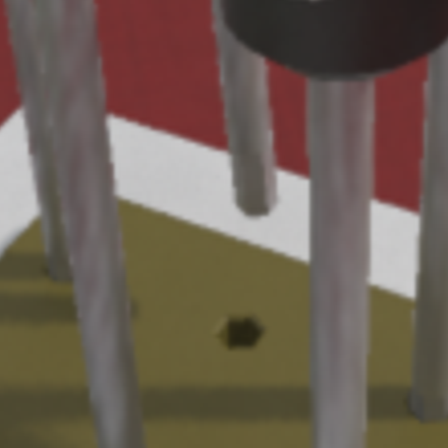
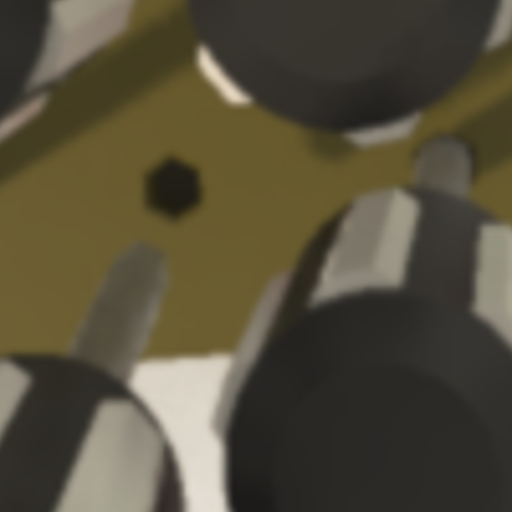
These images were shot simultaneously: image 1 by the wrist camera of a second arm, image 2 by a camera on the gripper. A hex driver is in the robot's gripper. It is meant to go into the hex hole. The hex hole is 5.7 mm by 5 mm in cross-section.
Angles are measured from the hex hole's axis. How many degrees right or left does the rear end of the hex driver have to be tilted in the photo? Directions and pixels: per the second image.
3.3° left.
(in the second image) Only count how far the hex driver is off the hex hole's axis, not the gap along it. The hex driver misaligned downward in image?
Yes
